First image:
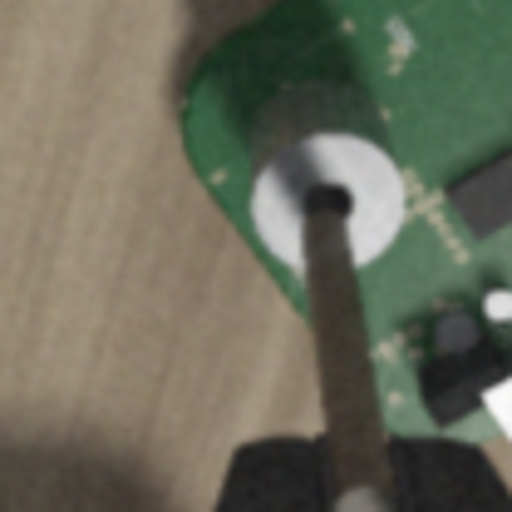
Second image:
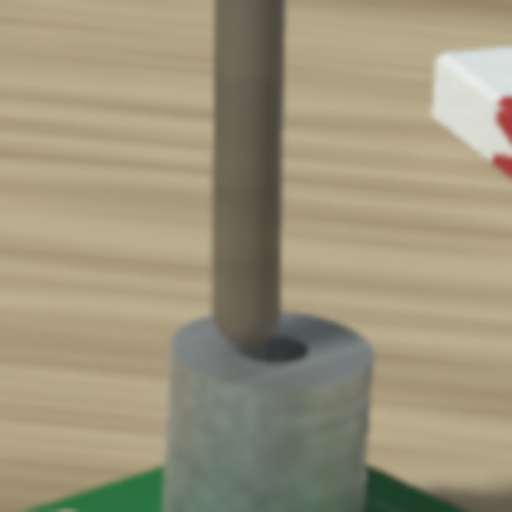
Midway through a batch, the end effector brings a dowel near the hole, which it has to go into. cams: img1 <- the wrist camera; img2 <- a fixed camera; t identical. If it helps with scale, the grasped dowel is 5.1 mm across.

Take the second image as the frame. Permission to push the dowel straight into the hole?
Not yet. Tilt the dowel's tail end 2.4 deg right, pivoting on its leading end. Move the dowel 2.0 mm right. Then guide it straight in.

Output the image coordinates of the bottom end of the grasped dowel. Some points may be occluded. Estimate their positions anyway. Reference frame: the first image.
(322, 223)

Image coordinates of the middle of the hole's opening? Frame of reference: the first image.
(328, 204)

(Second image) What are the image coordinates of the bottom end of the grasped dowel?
(245, 344)

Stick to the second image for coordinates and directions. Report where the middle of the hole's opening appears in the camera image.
(272, 349)

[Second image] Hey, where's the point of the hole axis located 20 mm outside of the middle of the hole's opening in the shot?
(288, 88)

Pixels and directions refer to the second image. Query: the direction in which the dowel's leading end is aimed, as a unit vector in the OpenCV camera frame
[-0.01, 0.88, 0.47]

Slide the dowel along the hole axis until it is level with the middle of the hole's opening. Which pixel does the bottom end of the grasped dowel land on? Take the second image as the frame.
(245, 346)

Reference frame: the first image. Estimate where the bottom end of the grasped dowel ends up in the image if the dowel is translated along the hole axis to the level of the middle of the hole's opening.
(322, 222)
